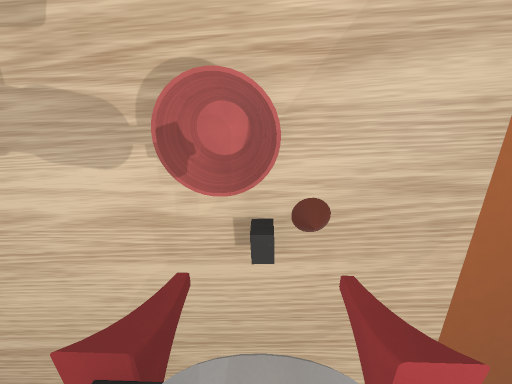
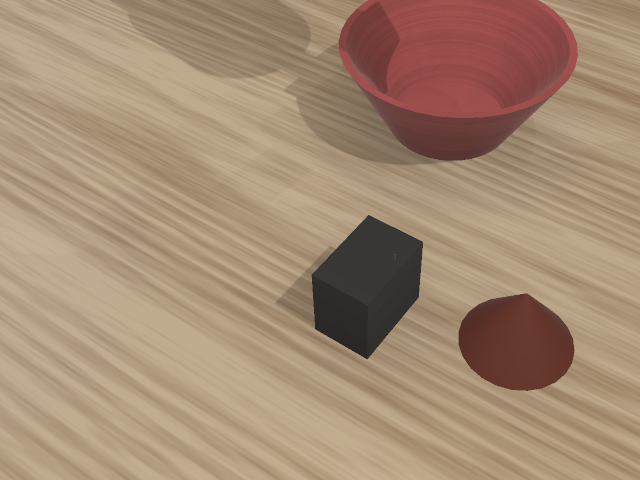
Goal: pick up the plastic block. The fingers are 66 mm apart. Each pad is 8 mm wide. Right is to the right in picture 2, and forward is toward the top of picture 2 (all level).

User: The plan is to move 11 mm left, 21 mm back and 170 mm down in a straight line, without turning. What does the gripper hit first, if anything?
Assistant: The bowl
